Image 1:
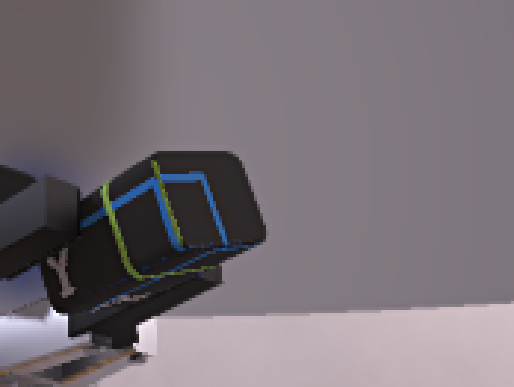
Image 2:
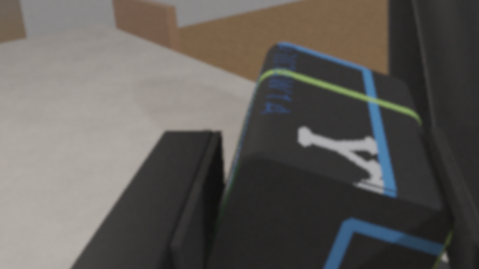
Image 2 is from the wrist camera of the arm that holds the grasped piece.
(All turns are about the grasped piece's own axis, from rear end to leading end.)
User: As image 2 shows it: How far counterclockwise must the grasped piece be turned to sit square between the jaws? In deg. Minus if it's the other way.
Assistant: 20
